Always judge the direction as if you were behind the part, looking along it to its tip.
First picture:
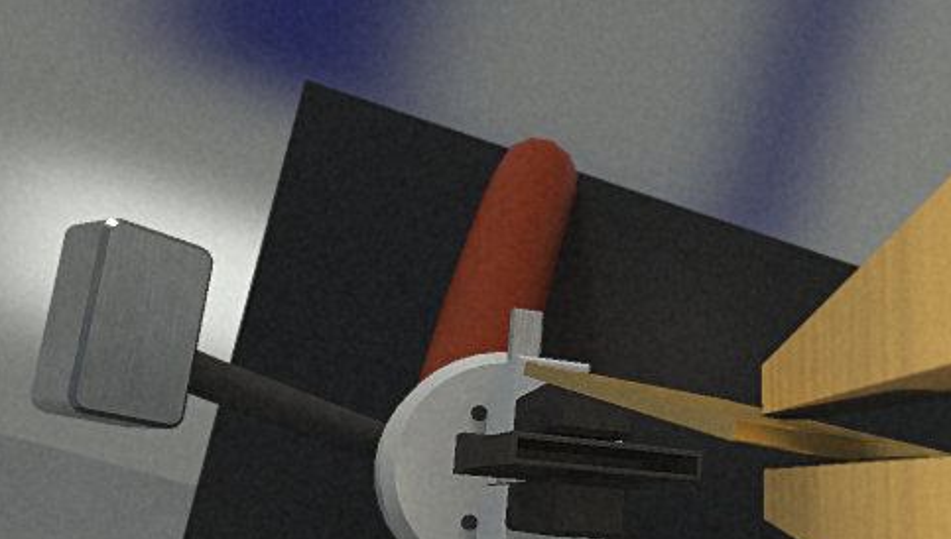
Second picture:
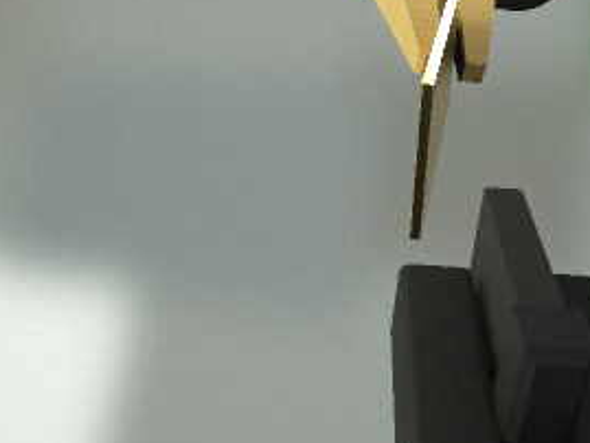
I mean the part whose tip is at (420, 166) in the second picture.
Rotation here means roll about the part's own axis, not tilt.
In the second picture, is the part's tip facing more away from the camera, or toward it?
Toward

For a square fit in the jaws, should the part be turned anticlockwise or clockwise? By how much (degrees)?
Anticlockwise, 8 deg
